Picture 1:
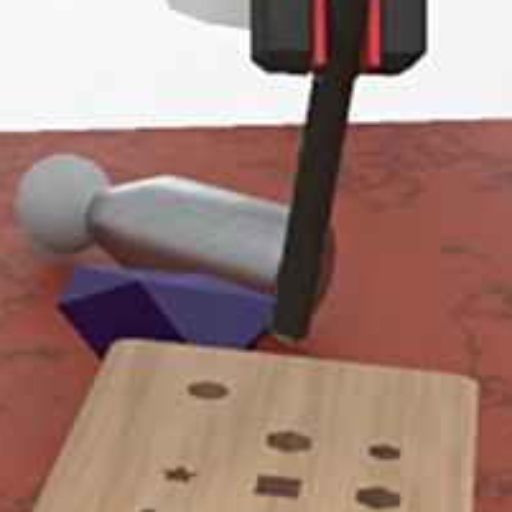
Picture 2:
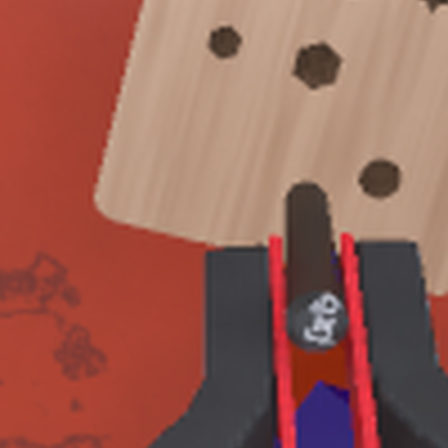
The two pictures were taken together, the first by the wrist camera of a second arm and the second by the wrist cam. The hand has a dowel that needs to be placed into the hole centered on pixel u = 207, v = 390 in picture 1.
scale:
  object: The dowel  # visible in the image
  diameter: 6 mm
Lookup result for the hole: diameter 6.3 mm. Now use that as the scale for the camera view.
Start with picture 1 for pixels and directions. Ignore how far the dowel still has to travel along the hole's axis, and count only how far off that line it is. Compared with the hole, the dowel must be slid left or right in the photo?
Left
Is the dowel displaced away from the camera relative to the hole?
Yes
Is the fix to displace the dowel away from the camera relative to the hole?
No
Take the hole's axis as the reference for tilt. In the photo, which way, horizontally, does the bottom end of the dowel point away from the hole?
Left
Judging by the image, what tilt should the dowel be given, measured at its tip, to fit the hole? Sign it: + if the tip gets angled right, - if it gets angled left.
4°
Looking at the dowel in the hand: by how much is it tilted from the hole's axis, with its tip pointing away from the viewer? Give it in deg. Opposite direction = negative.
+10
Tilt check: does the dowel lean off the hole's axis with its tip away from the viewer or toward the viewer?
away
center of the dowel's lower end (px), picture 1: (288, 336)
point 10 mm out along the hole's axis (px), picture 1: (211, 329)
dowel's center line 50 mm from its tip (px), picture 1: (343, 21)
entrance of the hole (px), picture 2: (380, 179)
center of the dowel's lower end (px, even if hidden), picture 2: (306, 200)
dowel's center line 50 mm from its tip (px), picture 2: (313, 290)
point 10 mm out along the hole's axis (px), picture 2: (388, 203)
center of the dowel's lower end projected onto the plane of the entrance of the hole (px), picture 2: (302, 179)
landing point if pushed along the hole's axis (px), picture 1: (283, 391)
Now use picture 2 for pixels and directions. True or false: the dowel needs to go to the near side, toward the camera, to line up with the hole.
False
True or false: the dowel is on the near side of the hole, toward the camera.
True
